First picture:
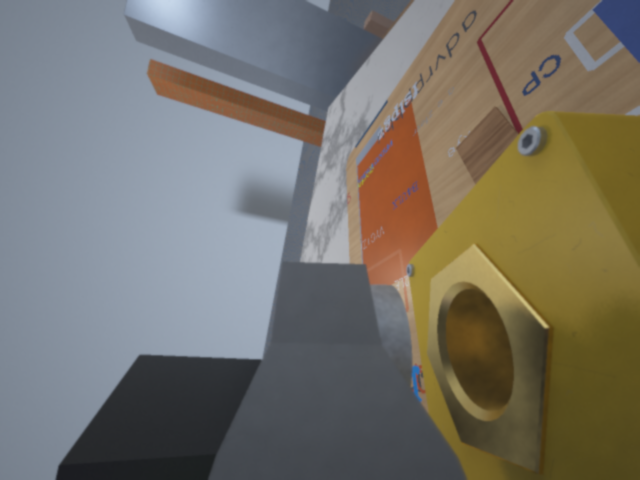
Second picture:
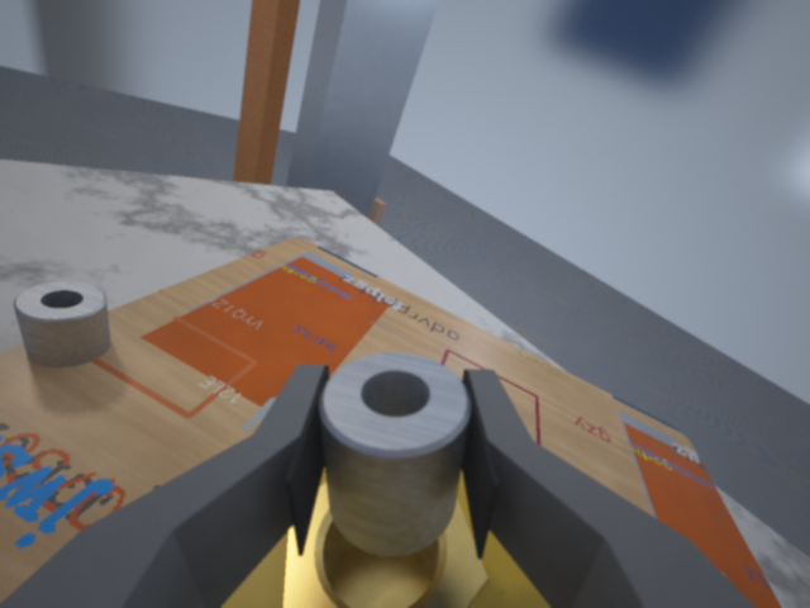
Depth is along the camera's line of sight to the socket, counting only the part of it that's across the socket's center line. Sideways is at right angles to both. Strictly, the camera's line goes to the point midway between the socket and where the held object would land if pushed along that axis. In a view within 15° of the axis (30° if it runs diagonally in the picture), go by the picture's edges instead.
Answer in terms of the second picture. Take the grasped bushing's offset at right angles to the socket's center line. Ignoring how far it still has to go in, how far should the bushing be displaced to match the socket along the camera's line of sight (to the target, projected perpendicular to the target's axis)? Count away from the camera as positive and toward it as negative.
+0.8 mm

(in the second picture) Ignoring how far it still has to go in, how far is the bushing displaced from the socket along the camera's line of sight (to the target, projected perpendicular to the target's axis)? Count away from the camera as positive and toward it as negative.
-0.8 mm

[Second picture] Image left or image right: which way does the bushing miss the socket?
Image right

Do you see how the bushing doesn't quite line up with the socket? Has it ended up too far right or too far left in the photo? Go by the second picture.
It's ended up too far right.
